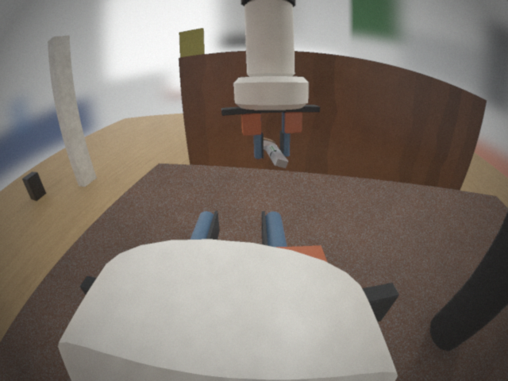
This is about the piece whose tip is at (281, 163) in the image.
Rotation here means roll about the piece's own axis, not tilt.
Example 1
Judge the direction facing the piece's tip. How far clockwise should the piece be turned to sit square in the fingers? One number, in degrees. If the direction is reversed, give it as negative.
-19.9
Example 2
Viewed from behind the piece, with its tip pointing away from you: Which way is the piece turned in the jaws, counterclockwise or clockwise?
Counterclockwise
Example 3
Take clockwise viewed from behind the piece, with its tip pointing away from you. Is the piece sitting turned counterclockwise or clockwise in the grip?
Counterclockwise
